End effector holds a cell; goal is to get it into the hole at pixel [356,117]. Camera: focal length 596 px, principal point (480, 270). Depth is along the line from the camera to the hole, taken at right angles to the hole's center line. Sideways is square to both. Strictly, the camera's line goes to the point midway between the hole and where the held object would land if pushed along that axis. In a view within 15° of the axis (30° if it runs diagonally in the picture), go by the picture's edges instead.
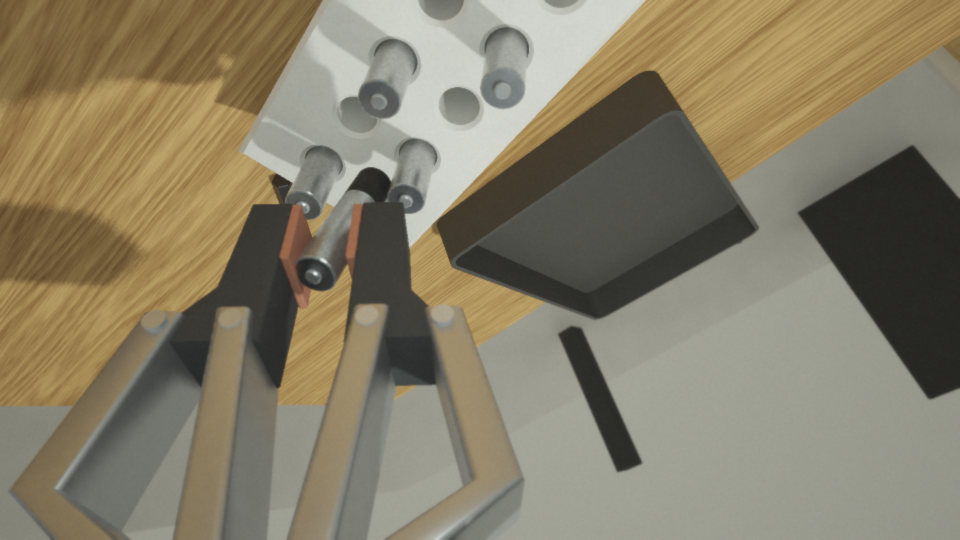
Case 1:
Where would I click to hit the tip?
(374, 182)
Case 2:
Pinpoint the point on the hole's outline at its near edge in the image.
(362, 100)
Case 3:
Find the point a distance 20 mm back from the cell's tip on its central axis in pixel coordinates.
(350, 219)
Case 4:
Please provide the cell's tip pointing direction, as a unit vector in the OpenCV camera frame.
[0.18, -0.60, 0.78]
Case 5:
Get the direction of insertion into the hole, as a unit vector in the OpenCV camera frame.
[0.08, -0.69, 0.72]
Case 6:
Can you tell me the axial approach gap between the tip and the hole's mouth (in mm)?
10
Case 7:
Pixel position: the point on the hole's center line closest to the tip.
(348, 135)
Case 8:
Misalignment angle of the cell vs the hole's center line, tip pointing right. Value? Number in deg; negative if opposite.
8
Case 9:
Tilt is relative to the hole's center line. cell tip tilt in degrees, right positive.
8
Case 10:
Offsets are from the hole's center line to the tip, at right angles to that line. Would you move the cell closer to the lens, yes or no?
Yes
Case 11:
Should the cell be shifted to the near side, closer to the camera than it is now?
Yes
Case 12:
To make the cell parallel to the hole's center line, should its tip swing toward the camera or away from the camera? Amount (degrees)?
3 degrees toward
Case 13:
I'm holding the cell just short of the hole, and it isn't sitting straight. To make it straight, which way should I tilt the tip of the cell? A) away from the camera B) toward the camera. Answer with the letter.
B
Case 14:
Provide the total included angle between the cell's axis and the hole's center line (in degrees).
9
